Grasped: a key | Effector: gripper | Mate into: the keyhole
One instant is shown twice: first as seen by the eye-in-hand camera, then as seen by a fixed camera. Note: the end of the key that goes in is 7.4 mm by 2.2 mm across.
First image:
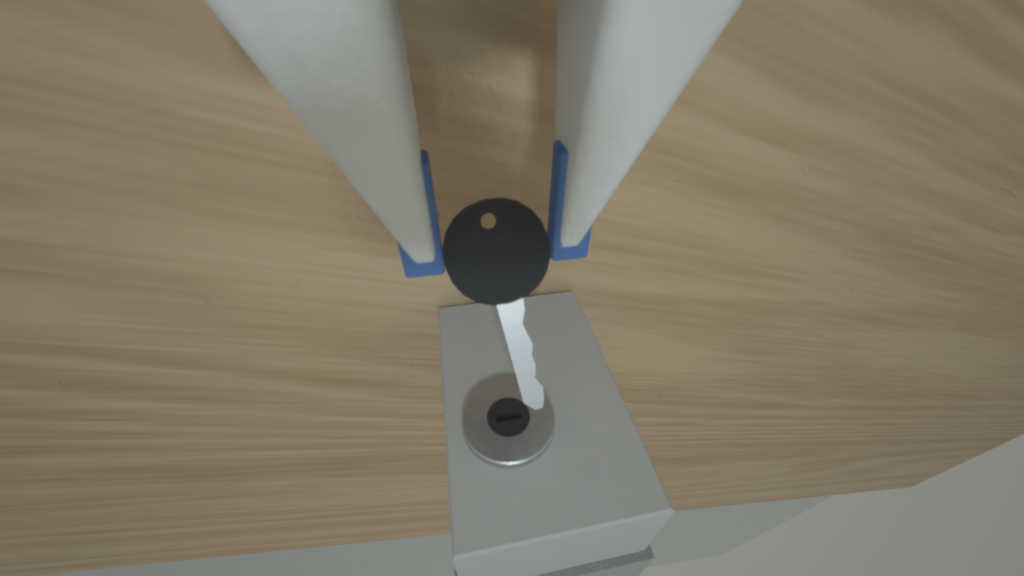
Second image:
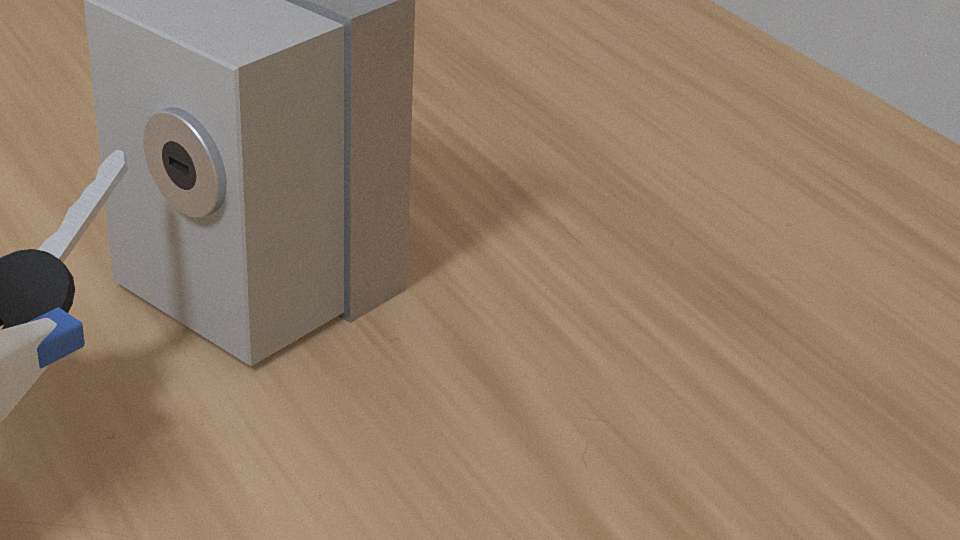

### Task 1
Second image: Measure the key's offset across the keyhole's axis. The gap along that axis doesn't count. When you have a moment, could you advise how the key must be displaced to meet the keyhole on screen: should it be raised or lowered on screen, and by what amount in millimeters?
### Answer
Lowered, 8.5 mm
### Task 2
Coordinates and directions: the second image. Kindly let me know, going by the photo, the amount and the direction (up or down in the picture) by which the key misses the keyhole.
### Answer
Up, 8.5 mm
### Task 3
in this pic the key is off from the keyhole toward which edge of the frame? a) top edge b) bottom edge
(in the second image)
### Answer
a
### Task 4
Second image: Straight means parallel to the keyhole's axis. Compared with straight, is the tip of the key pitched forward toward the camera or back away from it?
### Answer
The tip is pitched forward toward the camera.
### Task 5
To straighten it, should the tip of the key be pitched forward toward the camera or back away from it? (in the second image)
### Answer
The tip should be pitched back away from the camera.
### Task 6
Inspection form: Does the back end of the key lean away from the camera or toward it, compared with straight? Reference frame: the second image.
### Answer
The back end leans 10° away from the camera.
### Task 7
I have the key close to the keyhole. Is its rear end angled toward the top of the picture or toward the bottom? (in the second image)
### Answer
Bottom
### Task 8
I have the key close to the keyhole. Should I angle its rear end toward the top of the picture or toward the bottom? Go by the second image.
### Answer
Top
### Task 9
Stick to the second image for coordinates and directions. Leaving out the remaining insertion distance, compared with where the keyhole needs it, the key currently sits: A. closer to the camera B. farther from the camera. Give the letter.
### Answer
B
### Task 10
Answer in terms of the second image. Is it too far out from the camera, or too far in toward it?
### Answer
Too far out from the camera, 3.5 mm.
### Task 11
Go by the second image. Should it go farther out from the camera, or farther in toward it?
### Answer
Farther in toward the camera, 3.5 mm.
